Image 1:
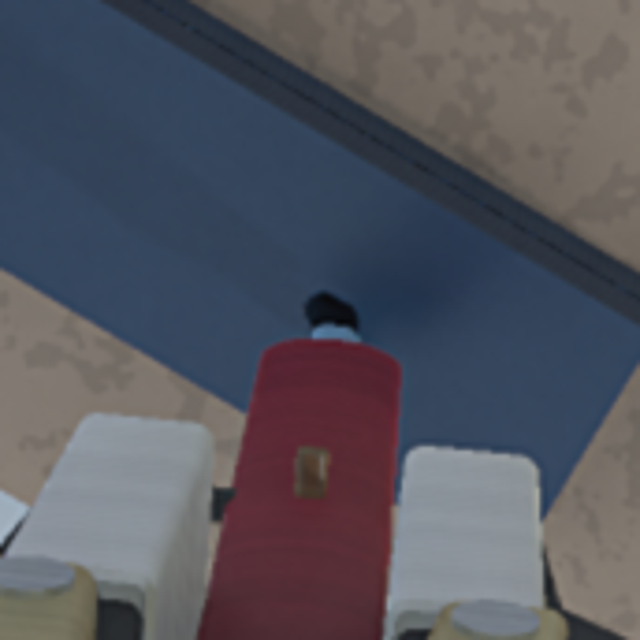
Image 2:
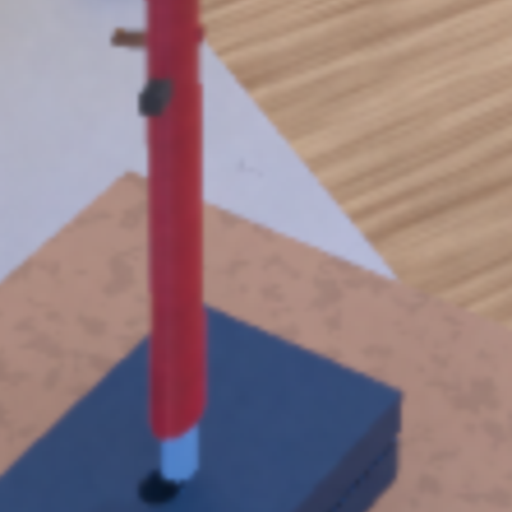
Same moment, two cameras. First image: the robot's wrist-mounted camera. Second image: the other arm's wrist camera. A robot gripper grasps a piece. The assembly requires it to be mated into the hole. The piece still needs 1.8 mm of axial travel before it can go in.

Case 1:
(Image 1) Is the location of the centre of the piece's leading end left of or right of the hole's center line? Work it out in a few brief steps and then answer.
Tip at (334, 343), hole at (331, 317)
Gap along the axis ≈ 1.8 mm
Pushed straight in, it lands at (339, 337)
Its miss has a component of 7.9 px right
Scale that way ≈ 10.34 px/mm
Offset = 7.9 / 10.34 = 0.8 mm
Answer: Right
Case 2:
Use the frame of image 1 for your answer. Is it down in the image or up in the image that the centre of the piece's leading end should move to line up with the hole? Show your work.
Tip at (334, 343), hole at (331, 317)
Gap along the axis ≈ 1.8 mm
Pushed straight in, it lands at (339, 337)
Its miss has a component of 19.8 px down in the image
Scale that way ≈ 10.3 px/mm
Offset = 19.8 / 10.3 = 1.9 mm
Answer: Up
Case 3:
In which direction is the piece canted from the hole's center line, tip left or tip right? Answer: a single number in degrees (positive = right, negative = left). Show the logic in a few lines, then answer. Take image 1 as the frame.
Tip at (334, 343)
50 mm back along its center line: (305, 542)
If it were straight, that would be at (138, 555)
The difference has a component of 161.3 px right
At about 13.25 px/mm, that's 161.3 / 13.25 = 12.2 mm
Its back end leans asin(12.2 / 50) = 14° that way, so its tip points left
Answer: -14
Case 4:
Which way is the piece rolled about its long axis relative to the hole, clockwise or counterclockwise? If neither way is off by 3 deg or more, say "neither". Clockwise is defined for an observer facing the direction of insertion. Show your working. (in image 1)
Across its tip, its midline runs from (309, 340) to (359, 345)
Matched to the hole, that would run from (311, 331) to (356, 354)
So it's rolled about 22° counterclockwise
Answer: Counterclockwise
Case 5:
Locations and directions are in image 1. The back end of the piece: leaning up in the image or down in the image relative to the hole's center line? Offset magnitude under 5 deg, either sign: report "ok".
ok
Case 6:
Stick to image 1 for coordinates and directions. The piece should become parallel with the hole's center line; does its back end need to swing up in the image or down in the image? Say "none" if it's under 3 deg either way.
none
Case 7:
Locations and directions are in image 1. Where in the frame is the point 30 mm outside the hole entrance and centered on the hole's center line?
(225, 426)
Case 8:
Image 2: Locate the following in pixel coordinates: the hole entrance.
(159, 486)
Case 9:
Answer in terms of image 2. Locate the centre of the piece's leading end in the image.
(178, 469)
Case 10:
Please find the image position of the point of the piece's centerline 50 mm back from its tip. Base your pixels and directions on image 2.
(172, 7)
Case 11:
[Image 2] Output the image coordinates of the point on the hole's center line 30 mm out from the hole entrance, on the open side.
(156, 260)
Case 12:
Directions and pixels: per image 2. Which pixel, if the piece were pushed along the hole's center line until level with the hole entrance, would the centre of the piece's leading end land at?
(179, 482)
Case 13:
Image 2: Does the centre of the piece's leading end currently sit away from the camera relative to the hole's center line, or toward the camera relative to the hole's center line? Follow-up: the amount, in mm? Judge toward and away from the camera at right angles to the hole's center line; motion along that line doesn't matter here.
Away, 0.6 mm
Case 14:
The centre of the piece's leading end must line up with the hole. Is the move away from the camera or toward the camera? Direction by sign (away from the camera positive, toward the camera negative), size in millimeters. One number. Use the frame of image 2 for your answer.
-0.6
